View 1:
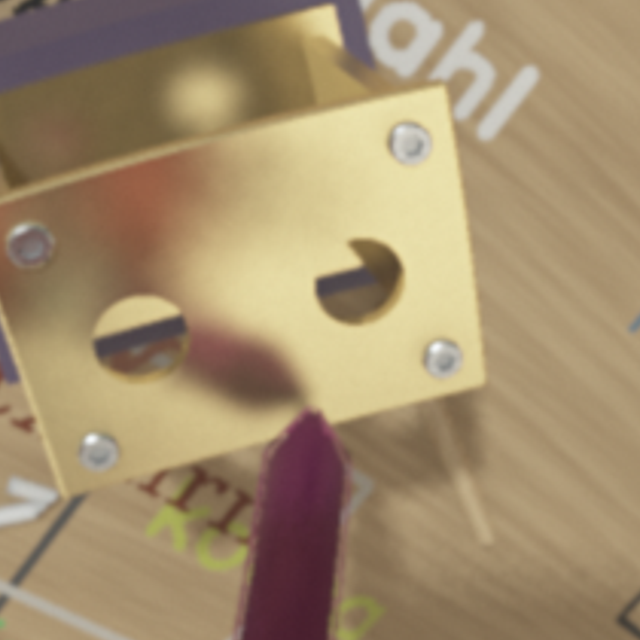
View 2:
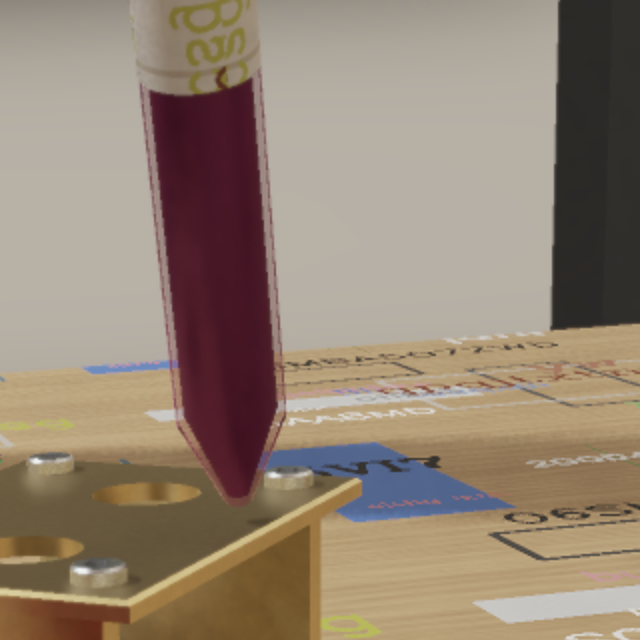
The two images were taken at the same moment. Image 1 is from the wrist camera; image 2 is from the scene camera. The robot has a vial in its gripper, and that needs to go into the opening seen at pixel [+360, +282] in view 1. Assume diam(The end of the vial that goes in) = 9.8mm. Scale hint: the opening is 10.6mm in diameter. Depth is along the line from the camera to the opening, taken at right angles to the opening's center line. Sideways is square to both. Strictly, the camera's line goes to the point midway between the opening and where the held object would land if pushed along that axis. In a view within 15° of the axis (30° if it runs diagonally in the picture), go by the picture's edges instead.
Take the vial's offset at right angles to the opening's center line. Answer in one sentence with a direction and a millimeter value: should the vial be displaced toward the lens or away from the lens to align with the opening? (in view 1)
It should be displaced 9.7 mm toward the lens.

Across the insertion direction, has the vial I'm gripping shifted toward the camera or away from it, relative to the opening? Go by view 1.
It has shifted away from the camera.

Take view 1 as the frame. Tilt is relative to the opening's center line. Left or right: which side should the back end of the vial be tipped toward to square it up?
Right

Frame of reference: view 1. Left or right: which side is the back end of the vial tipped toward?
Left

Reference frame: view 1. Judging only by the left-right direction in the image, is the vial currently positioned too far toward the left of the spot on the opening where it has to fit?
Yes
